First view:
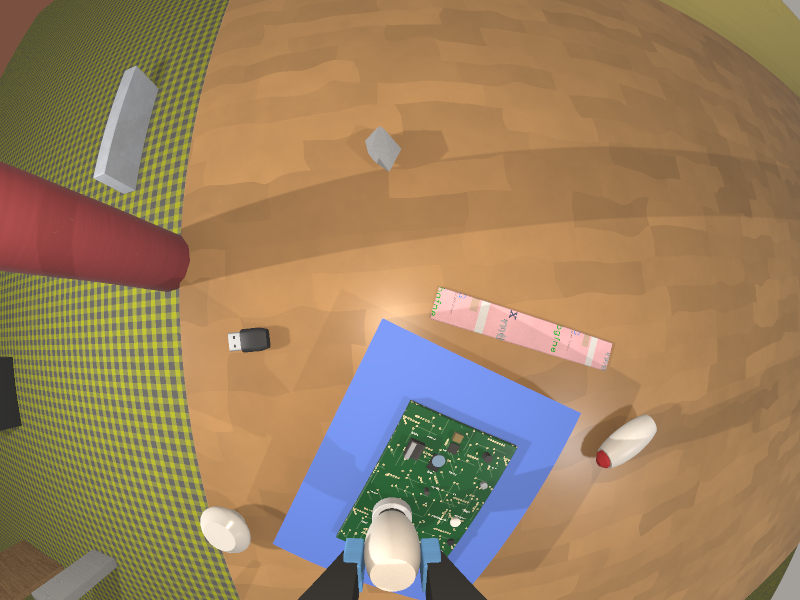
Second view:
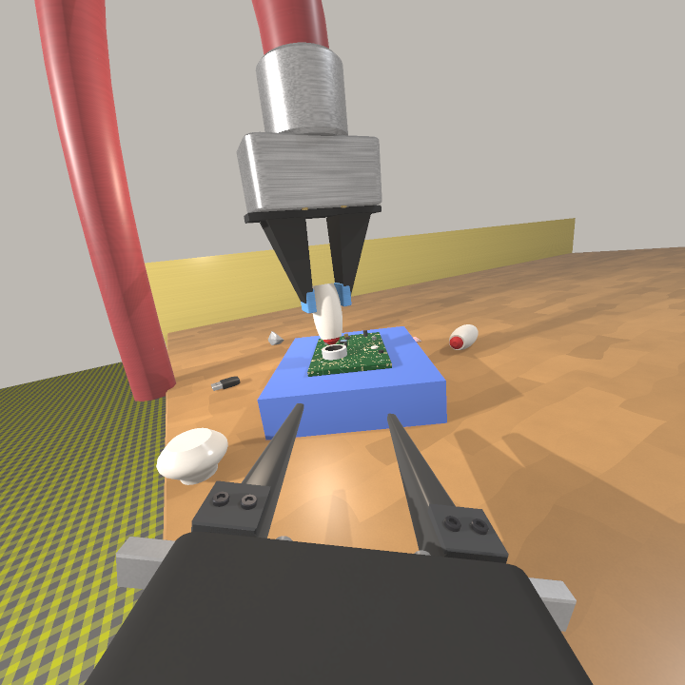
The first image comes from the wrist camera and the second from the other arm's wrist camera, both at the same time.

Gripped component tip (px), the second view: [332, 344]
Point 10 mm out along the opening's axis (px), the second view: [332, 338]
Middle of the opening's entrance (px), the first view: [391, 519]
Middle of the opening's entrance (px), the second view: [333, 347]
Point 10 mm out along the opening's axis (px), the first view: [391, 528]
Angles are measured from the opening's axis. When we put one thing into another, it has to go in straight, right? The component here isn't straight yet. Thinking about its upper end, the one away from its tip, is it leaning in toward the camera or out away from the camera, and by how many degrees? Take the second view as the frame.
Out away from the camera, 5 degrees.
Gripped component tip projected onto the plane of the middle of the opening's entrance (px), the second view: [332, 347]
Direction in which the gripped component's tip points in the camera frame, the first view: [-0.01, 0.15, 0.99]
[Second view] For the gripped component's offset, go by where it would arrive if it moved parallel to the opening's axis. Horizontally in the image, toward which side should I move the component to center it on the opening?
The right.
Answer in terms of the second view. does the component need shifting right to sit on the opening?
yes
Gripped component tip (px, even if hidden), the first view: [391, 519]
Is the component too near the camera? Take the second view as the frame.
No
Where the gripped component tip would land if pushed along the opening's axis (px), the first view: [391, 516]
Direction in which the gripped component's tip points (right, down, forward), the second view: [0.15, 0.97, 0.18]
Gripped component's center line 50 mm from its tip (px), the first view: [392, 566]
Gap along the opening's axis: 3.6 mm
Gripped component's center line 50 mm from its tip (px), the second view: [324, 292]
